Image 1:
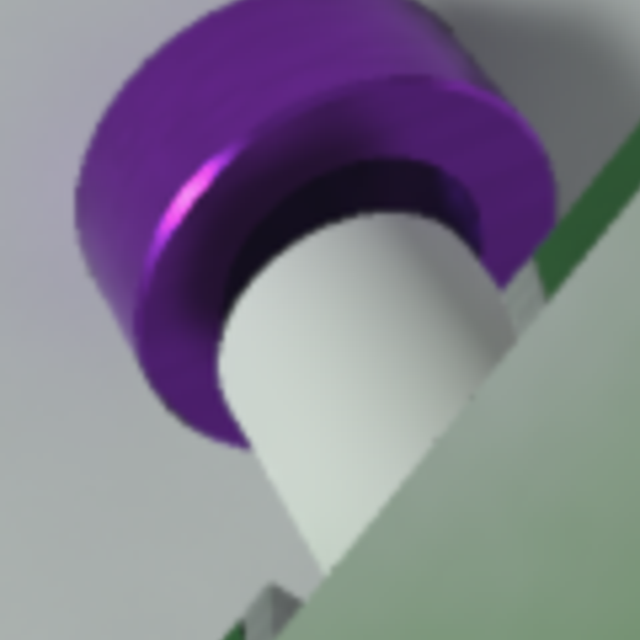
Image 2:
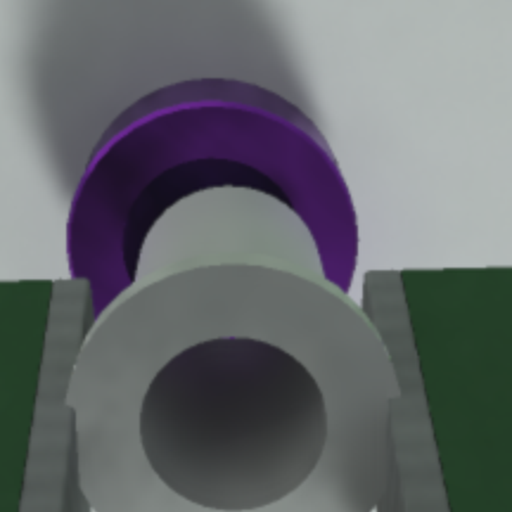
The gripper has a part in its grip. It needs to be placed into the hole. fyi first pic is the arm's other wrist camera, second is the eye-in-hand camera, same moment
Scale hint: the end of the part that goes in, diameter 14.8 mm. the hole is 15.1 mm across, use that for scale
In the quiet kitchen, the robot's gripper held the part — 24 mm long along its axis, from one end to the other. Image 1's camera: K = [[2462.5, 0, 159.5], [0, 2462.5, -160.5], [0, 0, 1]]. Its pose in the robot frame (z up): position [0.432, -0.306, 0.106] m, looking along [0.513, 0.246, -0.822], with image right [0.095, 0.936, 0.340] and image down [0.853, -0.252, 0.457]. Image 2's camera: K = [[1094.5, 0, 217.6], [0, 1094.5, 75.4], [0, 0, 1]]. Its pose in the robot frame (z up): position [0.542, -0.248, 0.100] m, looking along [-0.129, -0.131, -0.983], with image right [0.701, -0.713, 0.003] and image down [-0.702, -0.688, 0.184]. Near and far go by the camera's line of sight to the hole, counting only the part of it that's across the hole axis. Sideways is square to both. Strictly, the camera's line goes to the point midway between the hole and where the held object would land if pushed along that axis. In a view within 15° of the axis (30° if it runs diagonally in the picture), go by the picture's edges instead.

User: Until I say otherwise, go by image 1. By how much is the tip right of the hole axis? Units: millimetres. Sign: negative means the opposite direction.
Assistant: -2
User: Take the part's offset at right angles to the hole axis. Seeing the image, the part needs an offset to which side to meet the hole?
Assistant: The right
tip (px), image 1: (352, 331)
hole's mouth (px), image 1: (354, 275)
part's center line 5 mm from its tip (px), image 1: (392, 393)
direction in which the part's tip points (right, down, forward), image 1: [-0.34, -0.45, 0.82]
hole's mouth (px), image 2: (212, 245)
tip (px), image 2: (229, 274)
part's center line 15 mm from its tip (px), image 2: (231, 355)
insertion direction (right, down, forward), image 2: [0.00, -0.18, 0.98]
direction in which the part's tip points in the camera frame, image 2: [0.00, -0.18, 0.98]
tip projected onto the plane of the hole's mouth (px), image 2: (228, 258)
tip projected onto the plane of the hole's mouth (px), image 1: (323, 288)
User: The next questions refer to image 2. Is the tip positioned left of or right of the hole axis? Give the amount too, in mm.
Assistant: 1 mm right
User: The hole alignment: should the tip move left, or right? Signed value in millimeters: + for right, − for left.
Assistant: -1
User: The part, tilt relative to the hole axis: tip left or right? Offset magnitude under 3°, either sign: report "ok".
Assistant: ok
